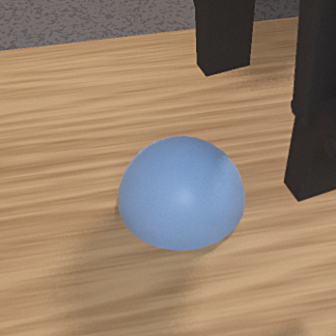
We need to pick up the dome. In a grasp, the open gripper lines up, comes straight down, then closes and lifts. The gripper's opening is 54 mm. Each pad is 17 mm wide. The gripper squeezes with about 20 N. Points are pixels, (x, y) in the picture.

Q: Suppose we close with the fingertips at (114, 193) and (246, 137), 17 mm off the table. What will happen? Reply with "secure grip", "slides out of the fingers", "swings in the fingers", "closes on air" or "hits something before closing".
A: slides out of the fingers
